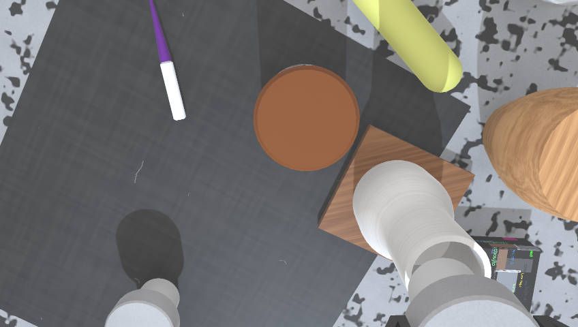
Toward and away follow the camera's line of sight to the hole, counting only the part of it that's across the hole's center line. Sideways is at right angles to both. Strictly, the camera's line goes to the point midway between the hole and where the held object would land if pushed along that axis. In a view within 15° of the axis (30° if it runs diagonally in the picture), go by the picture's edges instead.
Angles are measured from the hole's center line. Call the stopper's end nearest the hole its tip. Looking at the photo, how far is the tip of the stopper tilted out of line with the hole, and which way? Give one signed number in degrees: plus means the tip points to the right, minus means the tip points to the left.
3°

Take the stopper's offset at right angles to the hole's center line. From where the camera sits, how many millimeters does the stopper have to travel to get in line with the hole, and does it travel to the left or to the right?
5 mm, to the right
